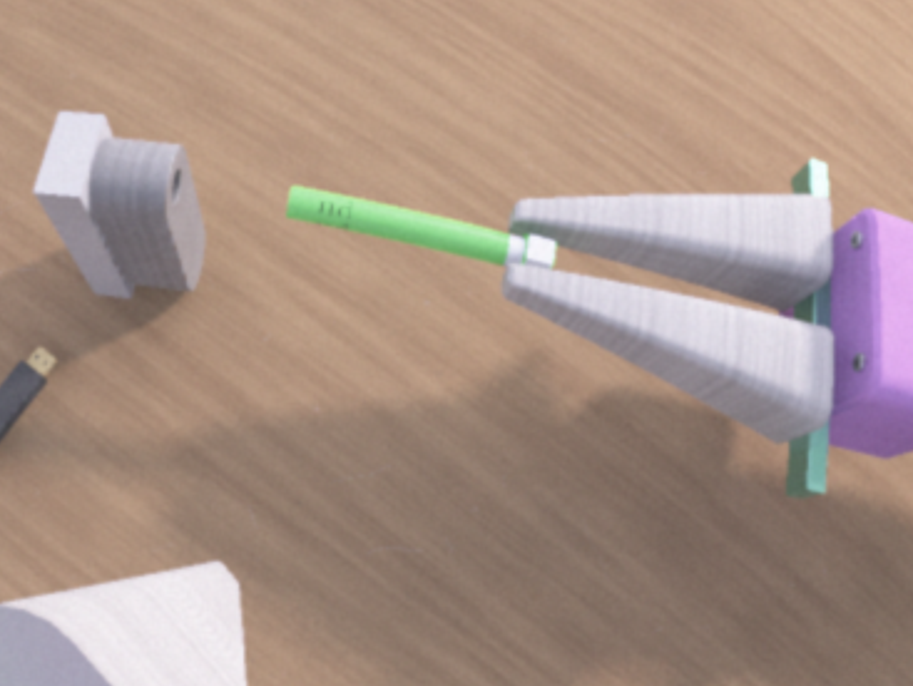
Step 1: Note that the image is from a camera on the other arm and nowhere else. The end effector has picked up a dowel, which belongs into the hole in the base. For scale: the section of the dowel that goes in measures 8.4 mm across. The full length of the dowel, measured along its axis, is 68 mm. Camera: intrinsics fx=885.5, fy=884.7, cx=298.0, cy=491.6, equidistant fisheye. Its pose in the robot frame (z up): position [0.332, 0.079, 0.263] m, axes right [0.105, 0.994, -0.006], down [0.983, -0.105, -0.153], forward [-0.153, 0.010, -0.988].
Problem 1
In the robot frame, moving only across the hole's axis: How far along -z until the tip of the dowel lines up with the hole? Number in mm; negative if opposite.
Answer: 2.7

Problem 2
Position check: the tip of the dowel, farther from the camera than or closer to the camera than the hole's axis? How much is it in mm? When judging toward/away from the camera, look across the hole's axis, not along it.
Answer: Hard to tell from this view: somewhere between 13.0 mm closer and 0.0 mm. I'd look again from closer, or from another side.

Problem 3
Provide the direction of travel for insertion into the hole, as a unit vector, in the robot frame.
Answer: [-0.28, -0.96, 0.00]

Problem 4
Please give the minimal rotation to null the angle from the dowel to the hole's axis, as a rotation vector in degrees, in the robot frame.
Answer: [2, -1, 2]

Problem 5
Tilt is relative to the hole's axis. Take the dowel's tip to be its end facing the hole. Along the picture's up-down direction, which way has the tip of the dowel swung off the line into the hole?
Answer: Upward

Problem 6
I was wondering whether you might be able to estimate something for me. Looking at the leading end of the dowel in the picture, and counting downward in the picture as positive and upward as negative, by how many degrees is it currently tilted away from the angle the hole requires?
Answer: -3°
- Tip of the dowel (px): (289, 202)
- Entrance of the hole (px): (176, 186)
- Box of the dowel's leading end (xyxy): [286, 186, 293, 218]
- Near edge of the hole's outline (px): (172, 186)
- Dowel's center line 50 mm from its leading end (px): (482, 244)
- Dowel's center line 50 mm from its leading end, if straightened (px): (485, 236)
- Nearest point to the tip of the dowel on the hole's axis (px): (290, 202)
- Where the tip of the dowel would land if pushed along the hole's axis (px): (174, 186)
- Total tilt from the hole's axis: 3°
